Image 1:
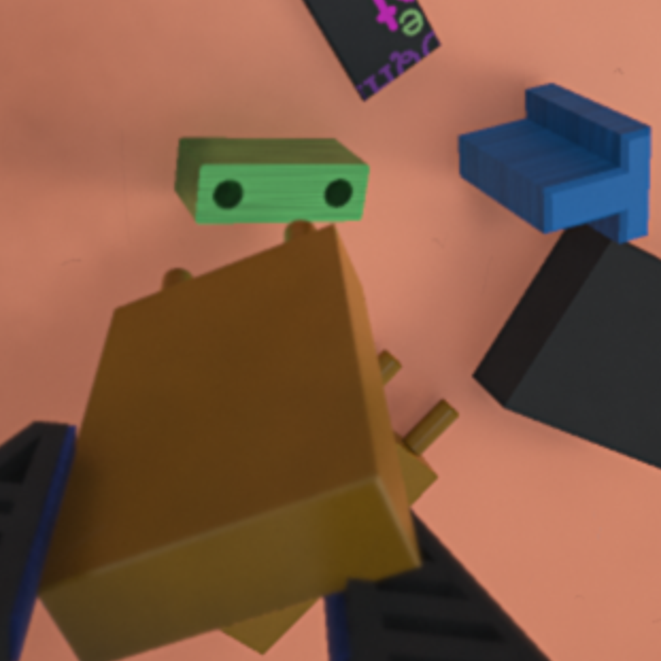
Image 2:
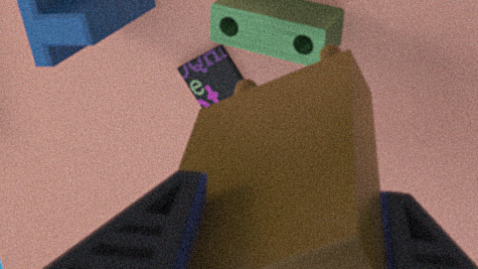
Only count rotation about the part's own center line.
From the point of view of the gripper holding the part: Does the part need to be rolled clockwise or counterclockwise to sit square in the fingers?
Clockwise
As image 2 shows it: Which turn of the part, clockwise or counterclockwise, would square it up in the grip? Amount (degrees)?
Clockwise, 30°
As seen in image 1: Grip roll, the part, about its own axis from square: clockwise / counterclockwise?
Counterclockwise
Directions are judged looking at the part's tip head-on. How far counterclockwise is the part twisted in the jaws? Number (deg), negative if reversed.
-30
